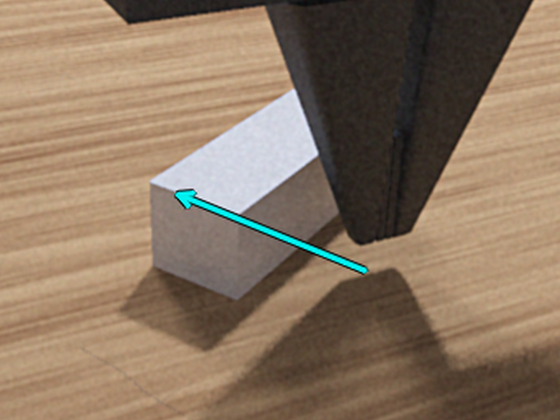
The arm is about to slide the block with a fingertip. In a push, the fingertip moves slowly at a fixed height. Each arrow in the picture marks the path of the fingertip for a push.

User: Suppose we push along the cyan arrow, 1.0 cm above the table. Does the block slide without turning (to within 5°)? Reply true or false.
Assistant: false

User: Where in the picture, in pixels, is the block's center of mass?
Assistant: [270, 183]

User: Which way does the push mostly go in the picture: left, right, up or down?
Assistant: left

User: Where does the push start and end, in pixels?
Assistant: From [364, 270] to [178, 194]
